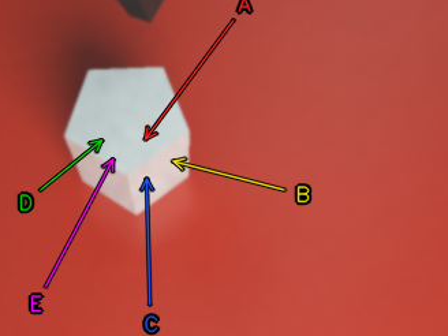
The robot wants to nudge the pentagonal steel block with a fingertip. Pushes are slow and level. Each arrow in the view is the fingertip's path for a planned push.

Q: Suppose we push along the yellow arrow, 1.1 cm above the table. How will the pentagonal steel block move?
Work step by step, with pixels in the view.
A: The push goes from (284, 189) to (173, 161).
In the view, it goes mostly left.
The center of mass is at (131, 140). Projected to the push's height, it's at (133, 150).
The push's line passes through the center of mass.
Pushing left, through the center of mass, slides it with almost no turn.
Answer: It slides along with almost no turn.
